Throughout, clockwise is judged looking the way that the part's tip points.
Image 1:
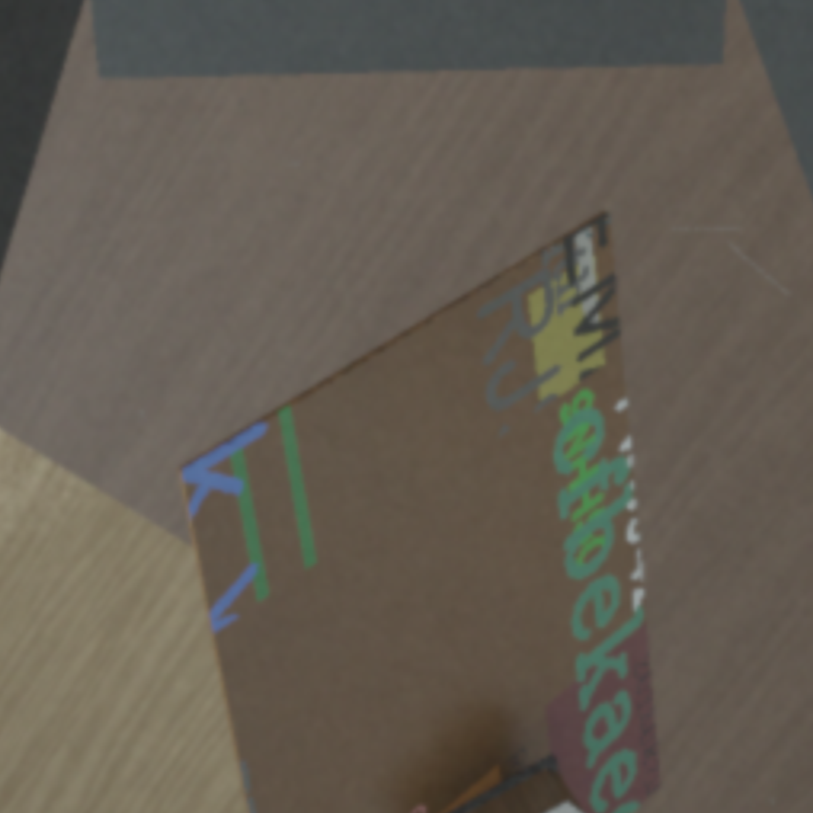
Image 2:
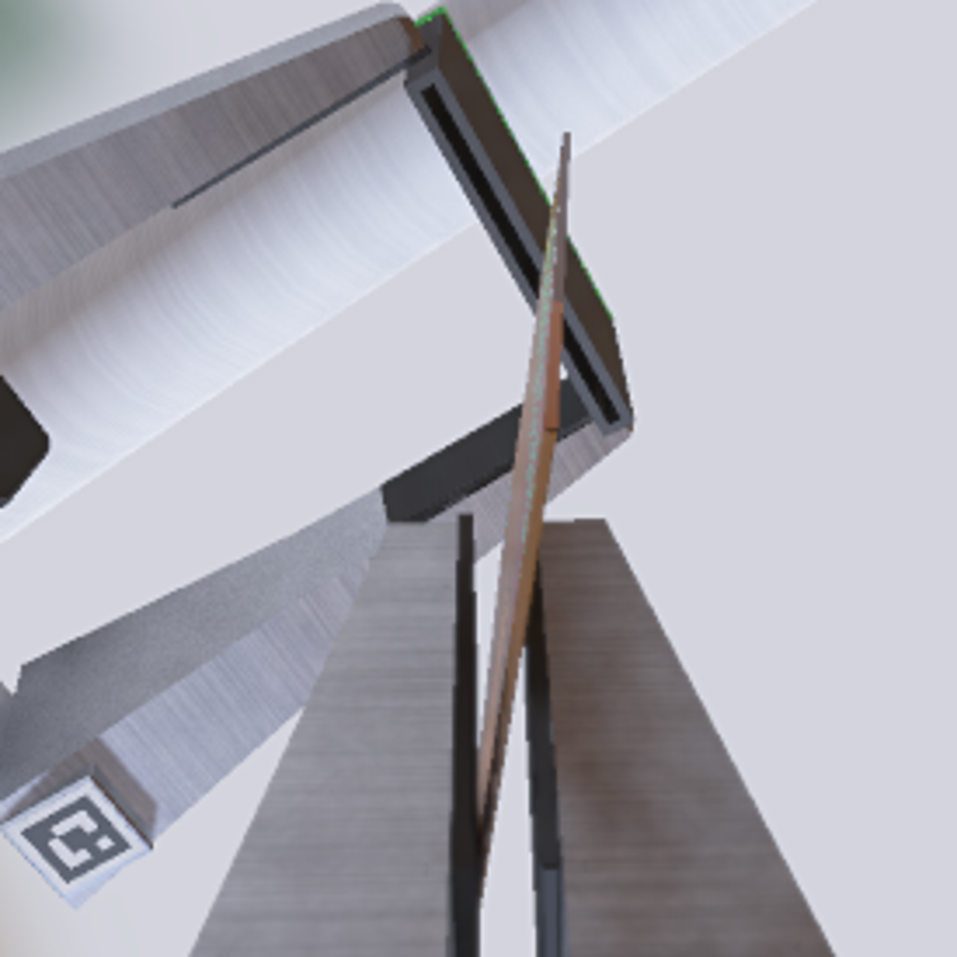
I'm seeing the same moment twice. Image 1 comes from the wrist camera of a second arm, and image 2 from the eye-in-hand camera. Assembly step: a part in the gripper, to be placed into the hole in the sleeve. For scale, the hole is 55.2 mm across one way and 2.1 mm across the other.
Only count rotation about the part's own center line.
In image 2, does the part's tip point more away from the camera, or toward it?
Away
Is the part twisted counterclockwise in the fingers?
No
